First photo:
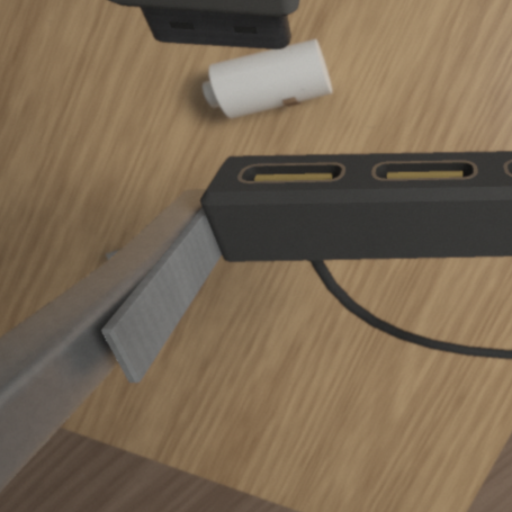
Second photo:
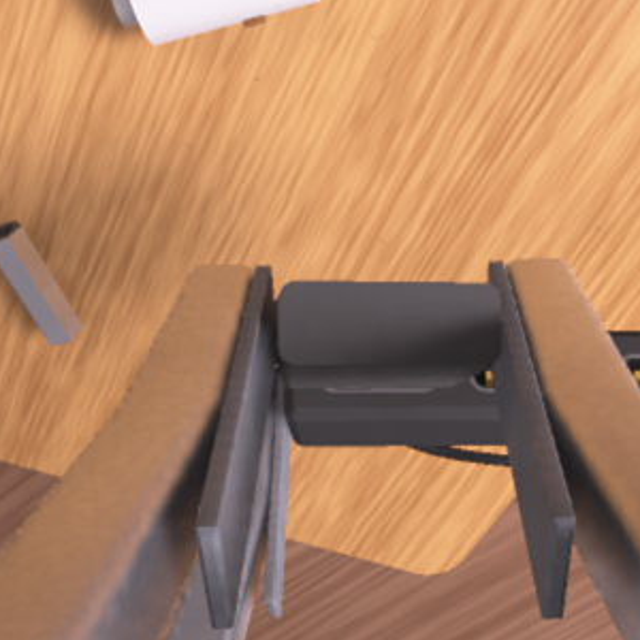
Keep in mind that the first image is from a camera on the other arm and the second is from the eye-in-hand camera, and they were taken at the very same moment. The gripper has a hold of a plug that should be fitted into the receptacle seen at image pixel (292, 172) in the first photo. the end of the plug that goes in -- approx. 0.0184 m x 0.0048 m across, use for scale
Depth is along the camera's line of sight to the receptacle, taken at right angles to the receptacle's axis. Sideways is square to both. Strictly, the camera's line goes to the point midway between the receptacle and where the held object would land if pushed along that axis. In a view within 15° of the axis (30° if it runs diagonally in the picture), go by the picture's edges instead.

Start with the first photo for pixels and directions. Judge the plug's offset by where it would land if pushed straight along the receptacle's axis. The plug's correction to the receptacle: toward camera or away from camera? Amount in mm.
Away from camera, 9 mm.

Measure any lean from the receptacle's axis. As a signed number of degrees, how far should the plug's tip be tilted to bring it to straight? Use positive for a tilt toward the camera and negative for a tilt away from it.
+18°

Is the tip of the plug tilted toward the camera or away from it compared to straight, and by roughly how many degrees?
Away from the camera, 18°

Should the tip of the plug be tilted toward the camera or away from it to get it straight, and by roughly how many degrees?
Toward the camera, 18°

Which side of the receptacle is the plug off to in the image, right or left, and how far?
Left, 5 mm
